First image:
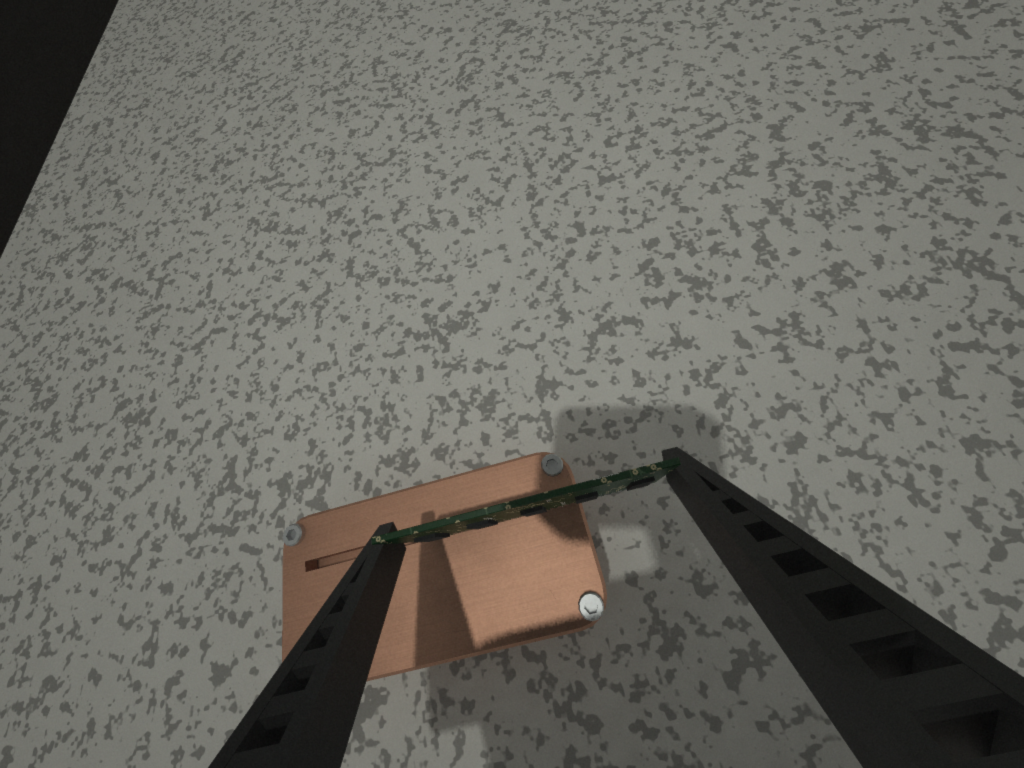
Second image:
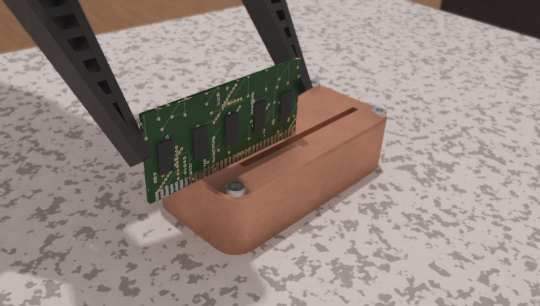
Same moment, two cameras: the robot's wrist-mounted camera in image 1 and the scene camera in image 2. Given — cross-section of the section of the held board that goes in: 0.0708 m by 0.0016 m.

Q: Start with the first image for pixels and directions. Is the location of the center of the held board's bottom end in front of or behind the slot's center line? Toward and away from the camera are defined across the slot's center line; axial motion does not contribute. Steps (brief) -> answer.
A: The first image: leading end at (537, 510), slot at (411, 538)
The second image: leading end at (229, 164), slot at (304, 133)
Let g be the gap along the axis, d the offset away from the first image's camera, and s the offset downward in the first image
s ≈ -10.6 mm
In the first image it looks -36.4 mm out along the axis: 0.4 g + 0.91 d + 0.09 s = -36.4
In the second image it looks -13.8 mm out along the axis: 0.87 g + 0.28 d + 0.4 s = -13.8
Solving: g = 1.8 mm, d = -39.7 mm
=> in front
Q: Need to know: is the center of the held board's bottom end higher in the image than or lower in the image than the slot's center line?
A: higher
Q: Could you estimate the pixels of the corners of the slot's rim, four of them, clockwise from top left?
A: (305, 561), (520, 504), (522, 515), (305, 572)
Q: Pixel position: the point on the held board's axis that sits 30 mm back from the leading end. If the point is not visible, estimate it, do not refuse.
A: (522, 503)
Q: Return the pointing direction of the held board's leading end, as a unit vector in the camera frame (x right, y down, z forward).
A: [0.17, 0.36, 0.92]
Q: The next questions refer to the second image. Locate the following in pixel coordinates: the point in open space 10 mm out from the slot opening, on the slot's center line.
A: (306, 112)
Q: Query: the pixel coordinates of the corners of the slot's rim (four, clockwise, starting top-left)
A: (238, 163), (353, 106), (358, 109), (244, 167)
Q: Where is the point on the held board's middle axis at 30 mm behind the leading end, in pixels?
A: (230, 90)
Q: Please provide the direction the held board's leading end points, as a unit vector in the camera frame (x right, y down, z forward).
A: [-0.05, 0.85, 0.53]
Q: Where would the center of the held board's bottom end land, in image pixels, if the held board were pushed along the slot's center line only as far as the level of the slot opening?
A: (229, 168)
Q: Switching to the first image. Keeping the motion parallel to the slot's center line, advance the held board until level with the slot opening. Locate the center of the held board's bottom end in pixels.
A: (538, 510)
